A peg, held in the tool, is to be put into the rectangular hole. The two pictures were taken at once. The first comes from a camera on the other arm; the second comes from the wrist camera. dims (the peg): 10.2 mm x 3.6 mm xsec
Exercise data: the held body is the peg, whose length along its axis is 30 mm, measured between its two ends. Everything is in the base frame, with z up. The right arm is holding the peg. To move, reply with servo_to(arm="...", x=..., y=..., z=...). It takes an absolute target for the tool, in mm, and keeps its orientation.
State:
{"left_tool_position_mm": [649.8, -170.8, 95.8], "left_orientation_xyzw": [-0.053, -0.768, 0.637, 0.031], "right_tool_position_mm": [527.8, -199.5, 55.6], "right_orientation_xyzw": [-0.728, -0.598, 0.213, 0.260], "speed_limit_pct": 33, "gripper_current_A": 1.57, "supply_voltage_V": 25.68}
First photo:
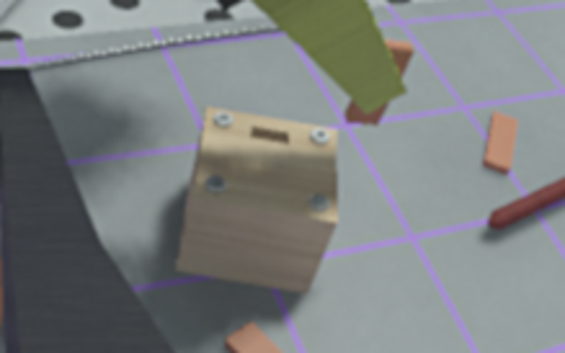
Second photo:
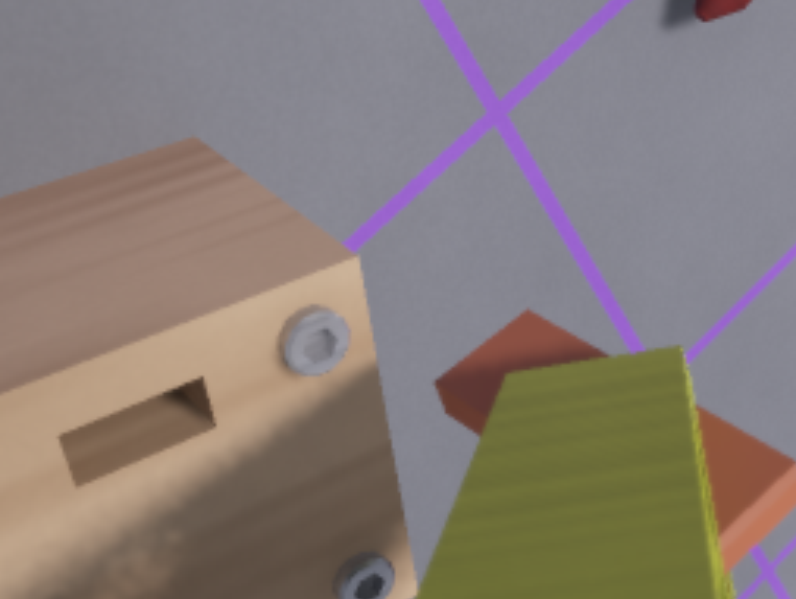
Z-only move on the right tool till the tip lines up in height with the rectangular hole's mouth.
servo_to(arm="right", x=527.8, y=-199.5, z=45.1)
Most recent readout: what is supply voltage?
25.68 V
